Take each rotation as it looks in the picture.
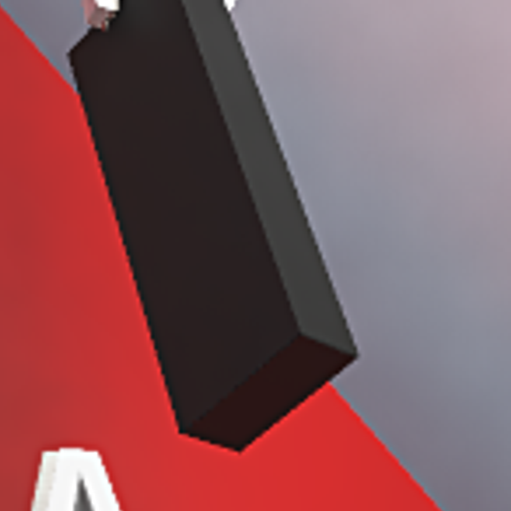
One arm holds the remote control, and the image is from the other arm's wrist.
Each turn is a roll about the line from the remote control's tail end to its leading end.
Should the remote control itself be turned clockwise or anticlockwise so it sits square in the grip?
anticlockwise

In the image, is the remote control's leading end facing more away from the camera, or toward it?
toward
